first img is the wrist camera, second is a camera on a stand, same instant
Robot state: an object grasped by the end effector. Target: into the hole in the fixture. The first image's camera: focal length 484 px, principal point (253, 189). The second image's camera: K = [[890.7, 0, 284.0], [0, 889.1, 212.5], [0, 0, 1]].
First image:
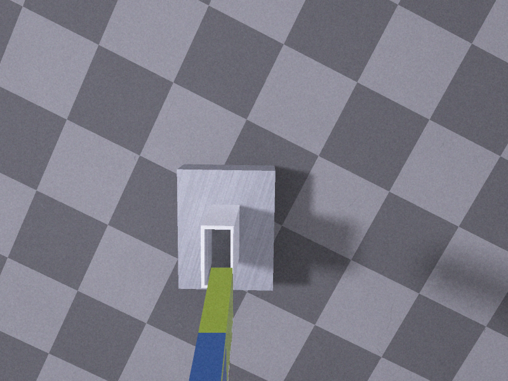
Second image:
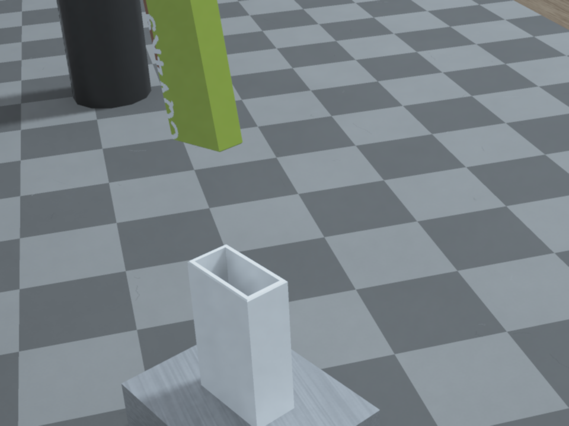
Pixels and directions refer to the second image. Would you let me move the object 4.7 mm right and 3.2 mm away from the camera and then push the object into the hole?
Not yet. Swing the object's tail end 5° right and 6° toward the camera, pivoting on its tip. Then make that move, and slide it straight in.
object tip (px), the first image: (222, 294)
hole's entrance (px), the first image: (217, 257)
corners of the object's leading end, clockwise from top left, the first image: (211, 267), (232, 267), (233, 321), (212, 321)
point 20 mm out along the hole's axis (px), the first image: (212, 273)
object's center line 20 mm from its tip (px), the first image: (217, 328)
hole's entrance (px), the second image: (236, 270)
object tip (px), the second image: (206, 141)
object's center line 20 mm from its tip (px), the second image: (191, 65)
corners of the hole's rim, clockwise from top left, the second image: (194, 261), (225, 247), (279, 280), (248, 296)
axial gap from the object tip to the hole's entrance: 41.6 mm
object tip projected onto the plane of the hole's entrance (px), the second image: (219, 278)
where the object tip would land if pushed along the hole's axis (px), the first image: (230, 258)
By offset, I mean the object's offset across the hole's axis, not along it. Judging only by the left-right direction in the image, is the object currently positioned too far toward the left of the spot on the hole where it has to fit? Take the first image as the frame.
No
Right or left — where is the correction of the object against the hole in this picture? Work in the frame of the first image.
Left
